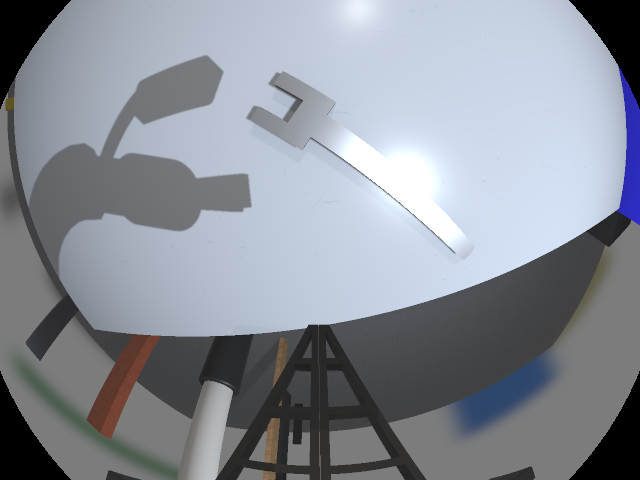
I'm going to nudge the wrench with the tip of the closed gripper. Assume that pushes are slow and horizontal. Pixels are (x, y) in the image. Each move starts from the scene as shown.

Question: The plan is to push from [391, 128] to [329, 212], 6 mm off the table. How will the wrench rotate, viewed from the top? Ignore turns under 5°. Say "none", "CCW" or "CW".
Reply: CCW

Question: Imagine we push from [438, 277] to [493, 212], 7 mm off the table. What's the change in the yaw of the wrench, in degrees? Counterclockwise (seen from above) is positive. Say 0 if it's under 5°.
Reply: 20

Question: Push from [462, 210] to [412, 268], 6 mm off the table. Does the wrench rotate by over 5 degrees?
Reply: Yes

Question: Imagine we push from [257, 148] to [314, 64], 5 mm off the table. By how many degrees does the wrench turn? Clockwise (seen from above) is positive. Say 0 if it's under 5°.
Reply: 25

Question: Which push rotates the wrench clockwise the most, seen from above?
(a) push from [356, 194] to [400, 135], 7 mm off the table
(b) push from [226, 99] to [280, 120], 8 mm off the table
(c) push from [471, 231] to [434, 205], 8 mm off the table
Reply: (a)

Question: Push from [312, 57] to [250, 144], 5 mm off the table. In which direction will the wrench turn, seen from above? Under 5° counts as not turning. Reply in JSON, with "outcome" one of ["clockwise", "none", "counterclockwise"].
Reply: {"outcome": "counterclockwise"}

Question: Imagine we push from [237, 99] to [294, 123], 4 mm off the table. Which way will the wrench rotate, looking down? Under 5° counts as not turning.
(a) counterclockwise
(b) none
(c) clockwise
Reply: b

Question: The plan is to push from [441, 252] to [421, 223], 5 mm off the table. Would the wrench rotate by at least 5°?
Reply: No

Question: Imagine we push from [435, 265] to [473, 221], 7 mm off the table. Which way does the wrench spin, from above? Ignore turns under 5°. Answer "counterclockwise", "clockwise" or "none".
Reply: counterclockwise

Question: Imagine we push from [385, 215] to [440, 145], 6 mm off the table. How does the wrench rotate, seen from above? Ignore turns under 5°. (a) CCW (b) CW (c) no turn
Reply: a

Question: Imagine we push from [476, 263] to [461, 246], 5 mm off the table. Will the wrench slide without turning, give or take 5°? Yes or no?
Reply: Yes

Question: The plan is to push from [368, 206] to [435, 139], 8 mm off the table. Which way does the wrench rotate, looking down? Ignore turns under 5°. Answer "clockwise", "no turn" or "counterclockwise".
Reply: counterclockwise
